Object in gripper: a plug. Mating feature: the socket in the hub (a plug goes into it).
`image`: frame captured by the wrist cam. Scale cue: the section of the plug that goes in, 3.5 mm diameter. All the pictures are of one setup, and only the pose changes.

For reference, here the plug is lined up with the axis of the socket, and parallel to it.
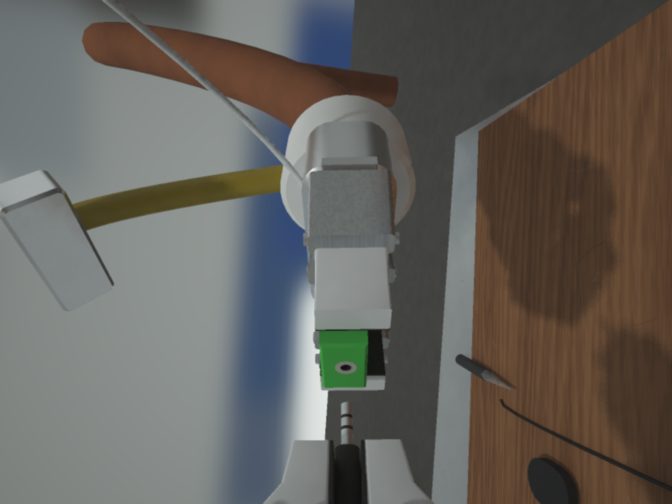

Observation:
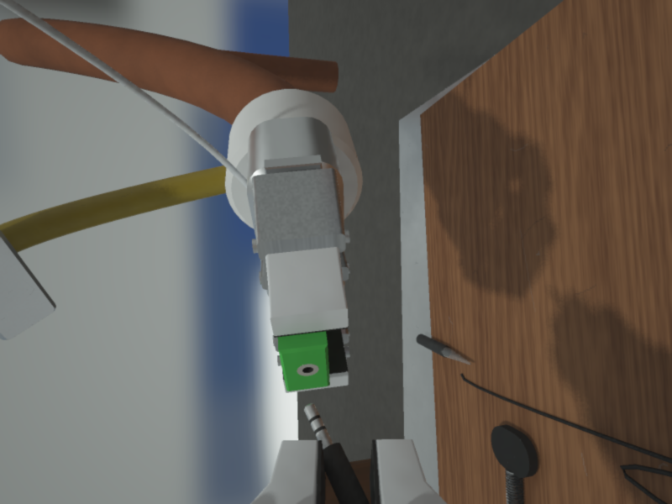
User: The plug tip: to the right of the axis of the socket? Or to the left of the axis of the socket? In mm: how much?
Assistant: 0.8 mm left
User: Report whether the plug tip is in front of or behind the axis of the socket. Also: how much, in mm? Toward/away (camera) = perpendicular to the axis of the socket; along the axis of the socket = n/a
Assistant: 2.9 mm in front
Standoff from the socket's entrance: 13.9 mm

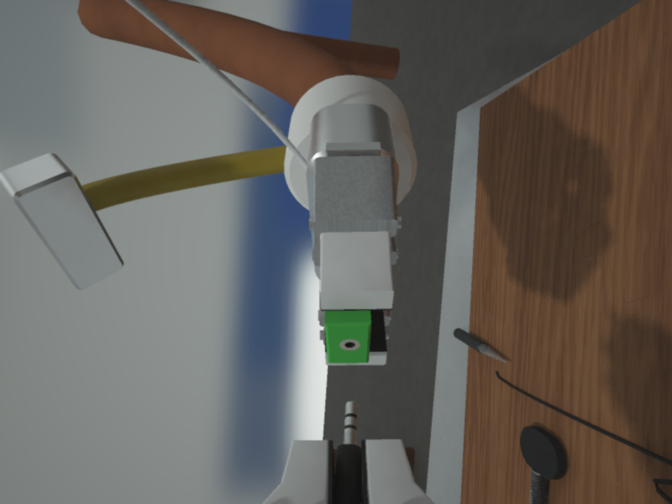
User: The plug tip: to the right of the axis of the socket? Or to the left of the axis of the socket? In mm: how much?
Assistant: 0.1 mm right
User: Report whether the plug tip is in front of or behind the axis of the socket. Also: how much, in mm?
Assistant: 3.4 mm in front
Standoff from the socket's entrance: 22.7 mm

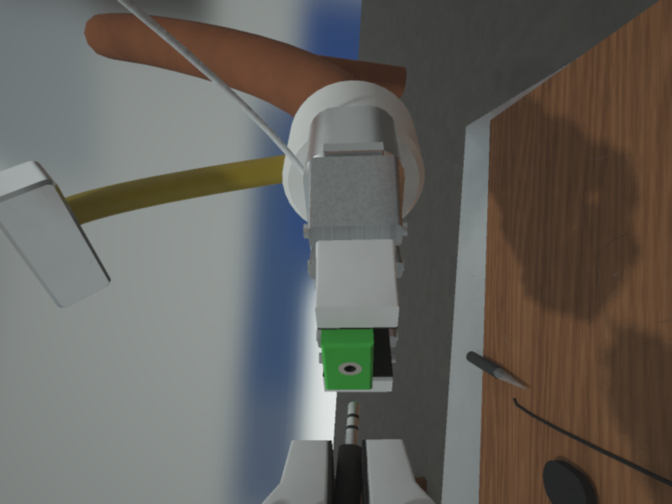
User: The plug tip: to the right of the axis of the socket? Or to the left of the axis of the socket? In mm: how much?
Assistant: 1.1 mm right
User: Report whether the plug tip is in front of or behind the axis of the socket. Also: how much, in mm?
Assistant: 7.9 mm behind
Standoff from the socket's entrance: 7.1 mm

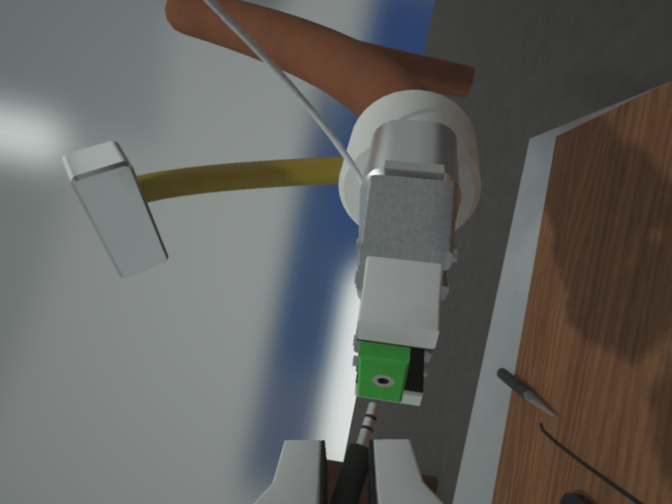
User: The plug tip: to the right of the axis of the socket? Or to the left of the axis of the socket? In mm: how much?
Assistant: 1.7 mm left
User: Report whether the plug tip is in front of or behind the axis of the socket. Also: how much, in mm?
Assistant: 1.4 mm in front
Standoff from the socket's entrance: 8.9 mm

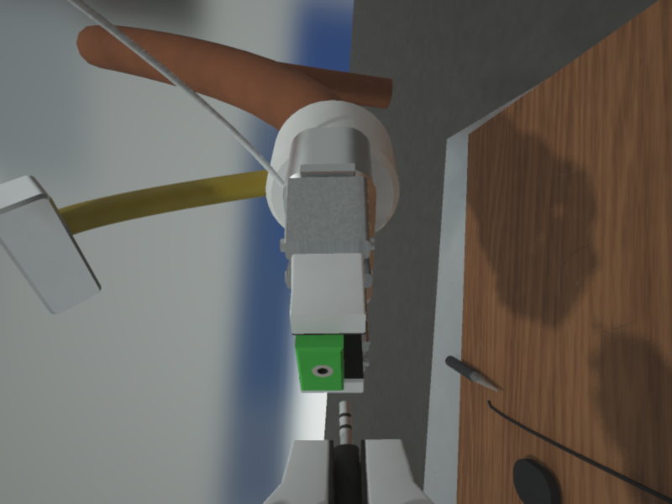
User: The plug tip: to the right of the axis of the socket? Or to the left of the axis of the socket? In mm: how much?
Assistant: 7.2 mm right
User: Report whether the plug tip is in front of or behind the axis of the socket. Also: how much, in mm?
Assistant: 4.0 mm in front
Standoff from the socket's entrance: 13.4 mm

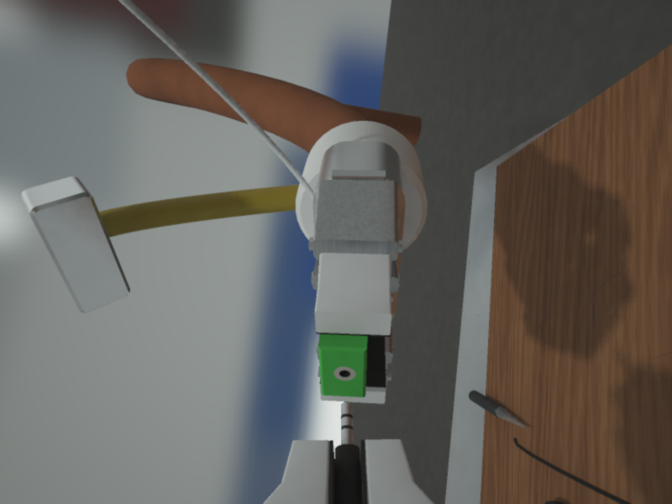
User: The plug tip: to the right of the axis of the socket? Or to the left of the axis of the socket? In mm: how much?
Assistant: 1.2 mm right
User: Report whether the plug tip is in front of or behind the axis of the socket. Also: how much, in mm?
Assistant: 0.2 mm in front
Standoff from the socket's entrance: 11.2 mm

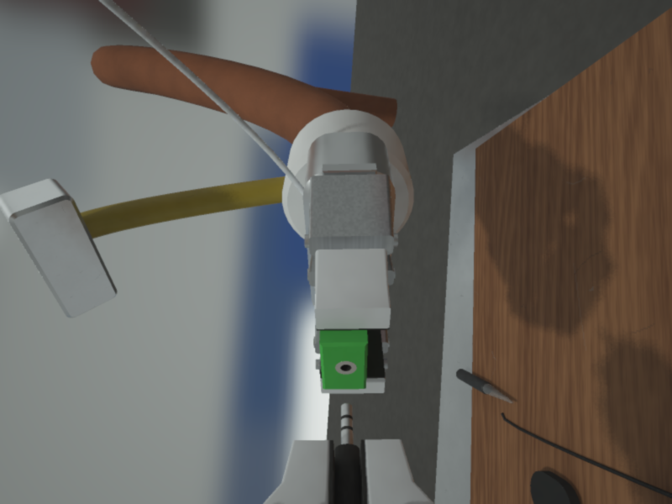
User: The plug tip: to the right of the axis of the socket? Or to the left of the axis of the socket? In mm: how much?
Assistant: 0.0 mm
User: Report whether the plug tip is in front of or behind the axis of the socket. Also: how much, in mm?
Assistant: 0.0 mm
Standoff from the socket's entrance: 13.8 mm
